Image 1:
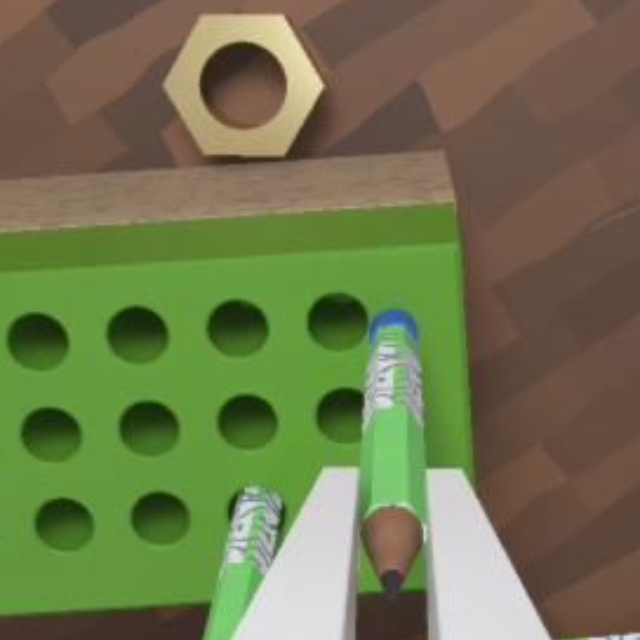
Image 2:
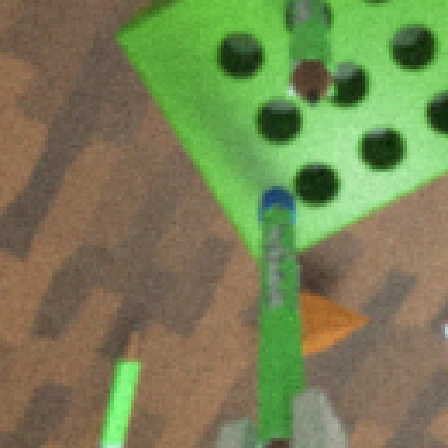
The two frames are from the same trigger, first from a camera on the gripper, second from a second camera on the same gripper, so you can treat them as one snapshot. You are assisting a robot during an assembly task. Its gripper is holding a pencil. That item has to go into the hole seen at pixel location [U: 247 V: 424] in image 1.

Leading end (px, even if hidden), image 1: (393, 330)
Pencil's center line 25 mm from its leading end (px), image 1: (393, 369)
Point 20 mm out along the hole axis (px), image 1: (235, 469)
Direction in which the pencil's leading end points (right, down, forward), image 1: [-0.01, -0.23, 0.97]
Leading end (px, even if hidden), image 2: (277, 201)
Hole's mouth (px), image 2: (345, 84)
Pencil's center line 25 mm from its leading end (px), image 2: (278, 248)
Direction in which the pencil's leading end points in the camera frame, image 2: [-0.08, -0.32, 0.94]
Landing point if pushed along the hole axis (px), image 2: (277, 199)
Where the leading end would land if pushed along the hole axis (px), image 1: (393, 327)

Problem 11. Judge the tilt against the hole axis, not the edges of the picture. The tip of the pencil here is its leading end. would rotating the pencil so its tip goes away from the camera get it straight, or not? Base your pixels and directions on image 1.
no

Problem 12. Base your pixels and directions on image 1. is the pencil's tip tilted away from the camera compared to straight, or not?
yes

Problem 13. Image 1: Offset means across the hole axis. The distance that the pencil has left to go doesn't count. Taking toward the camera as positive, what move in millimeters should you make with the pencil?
-21 mm

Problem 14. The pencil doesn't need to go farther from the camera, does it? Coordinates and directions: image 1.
Yes, it does.

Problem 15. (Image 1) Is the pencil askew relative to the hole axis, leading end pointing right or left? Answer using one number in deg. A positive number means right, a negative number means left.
+0.5

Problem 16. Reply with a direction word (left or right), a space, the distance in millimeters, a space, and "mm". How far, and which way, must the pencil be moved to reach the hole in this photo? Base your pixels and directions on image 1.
left 22 mm

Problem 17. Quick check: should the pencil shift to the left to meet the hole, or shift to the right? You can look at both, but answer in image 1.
It should shift to the left.
